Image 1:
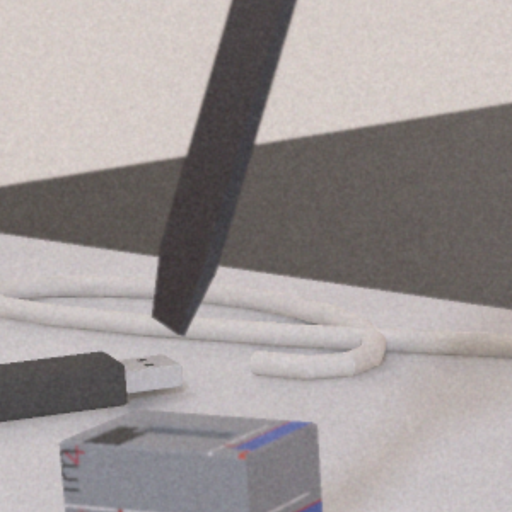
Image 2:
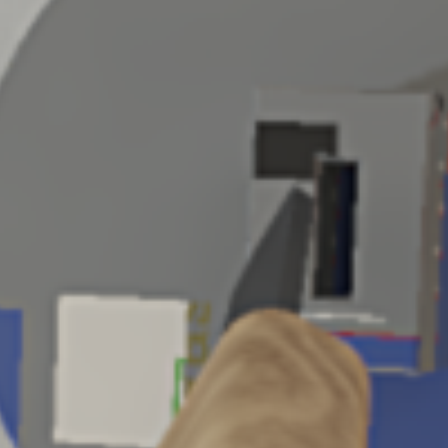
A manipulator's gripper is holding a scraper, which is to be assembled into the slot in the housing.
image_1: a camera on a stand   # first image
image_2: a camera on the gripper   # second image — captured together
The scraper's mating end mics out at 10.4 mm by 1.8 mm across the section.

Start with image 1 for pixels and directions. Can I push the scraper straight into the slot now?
No. Swing the scraper's tail end 20° to the left, pivoting on its tip. Roll it 30° anticlockwise, as seen from its tail end. Move the scraper 1.5 mm to the right and 1.8 mm further from the camera. Then slide it straight in.

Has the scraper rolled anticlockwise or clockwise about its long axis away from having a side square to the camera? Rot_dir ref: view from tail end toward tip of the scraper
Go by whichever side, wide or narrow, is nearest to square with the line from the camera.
anticlockwise
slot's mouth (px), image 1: (188, 430)
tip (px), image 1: (167, 326)
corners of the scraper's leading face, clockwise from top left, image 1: (151, 317), (158, 318), (184, 336), (177, 335)
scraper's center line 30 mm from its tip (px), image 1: (243, 69)
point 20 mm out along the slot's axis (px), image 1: (176, 258)
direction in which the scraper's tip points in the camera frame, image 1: [-0.28, 0.93, 0.22]
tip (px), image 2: (278, 220)
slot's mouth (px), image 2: (335, 229)
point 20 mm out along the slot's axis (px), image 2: (286, 221)
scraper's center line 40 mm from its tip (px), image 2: (248, 381)
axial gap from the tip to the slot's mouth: 12.7 mm
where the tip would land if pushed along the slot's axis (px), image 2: (309, 225)
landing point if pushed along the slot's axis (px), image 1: (175, 435)

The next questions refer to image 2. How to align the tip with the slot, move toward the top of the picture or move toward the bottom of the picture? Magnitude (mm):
down, 0.3 mm

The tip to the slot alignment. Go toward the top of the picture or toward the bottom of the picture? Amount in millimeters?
down, 0.3 mm
